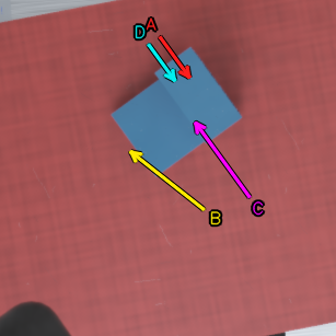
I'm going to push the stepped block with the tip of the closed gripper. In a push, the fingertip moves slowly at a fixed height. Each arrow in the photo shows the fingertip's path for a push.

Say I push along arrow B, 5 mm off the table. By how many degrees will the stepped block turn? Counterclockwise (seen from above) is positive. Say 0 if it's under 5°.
-26
